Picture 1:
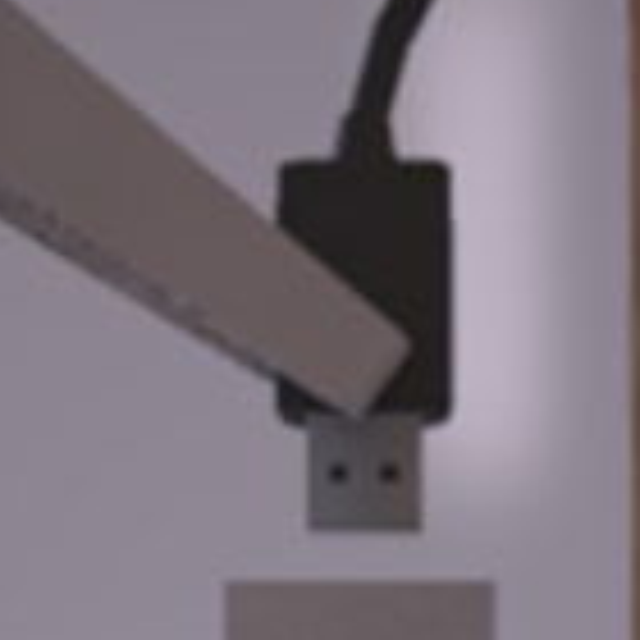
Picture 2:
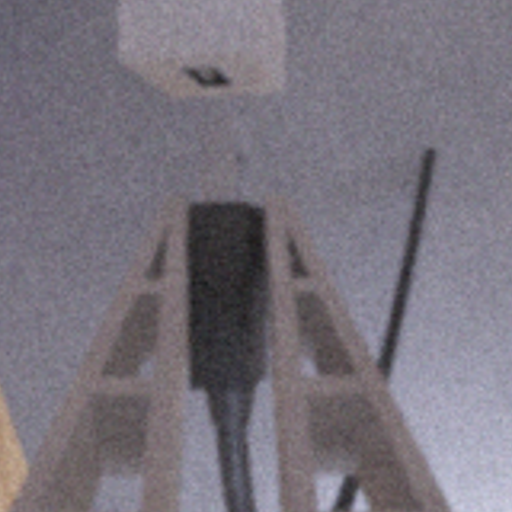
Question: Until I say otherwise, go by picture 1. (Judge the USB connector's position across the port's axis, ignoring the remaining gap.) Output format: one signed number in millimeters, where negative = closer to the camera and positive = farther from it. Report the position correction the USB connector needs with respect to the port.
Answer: -3
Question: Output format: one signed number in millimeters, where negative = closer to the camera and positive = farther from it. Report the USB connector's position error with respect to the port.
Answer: 3
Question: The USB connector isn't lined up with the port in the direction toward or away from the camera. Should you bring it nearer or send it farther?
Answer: Nearer
